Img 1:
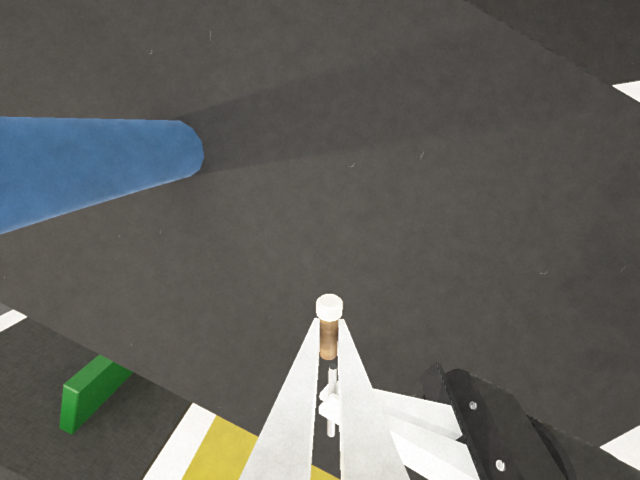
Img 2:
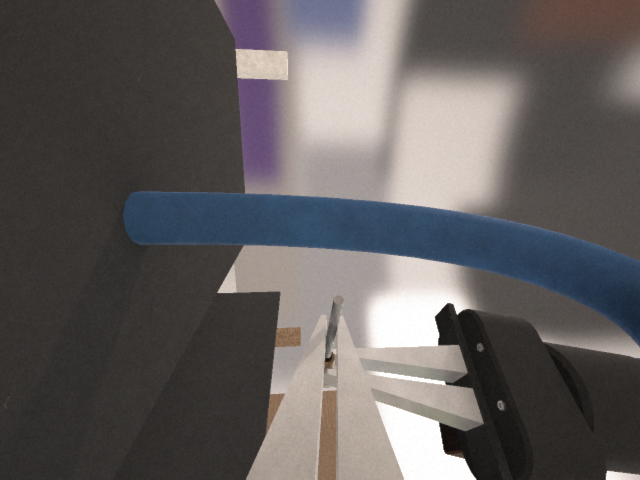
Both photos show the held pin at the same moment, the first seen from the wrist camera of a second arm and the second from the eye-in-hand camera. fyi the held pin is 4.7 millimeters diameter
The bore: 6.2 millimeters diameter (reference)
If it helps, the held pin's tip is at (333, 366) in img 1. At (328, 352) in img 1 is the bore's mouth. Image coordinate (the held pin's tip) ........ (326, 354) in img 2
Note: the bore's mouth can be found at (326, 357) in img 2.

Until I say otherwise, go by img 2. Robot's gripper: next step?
Swing the held pin's back end 5 degrees to the left, pivoting on its tip. Shift the held pin 0.003 m further from the camera. Then slide it straight in.

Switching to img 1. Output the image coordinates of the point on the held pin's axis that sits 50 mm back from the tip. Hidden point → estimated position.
(331, 428)

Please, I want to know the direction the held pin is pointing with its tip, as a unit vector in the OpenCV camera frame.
[0.01, -0.93, -0.36]

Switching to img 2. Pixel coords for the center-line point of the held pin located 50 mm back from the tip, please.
(337, 305)

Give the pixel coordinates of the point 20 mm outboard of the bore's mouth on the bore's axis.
(327, 341)

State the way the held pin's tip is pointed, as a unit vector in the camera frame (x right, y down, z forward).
[-0.08, 0.72, 0.69]

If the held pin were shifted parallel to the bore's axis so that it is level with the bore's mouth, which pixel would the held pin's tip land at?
(326, 361)

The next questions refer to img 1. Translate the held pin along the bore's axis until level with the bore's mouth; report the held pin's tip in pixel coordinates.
(333, 353)
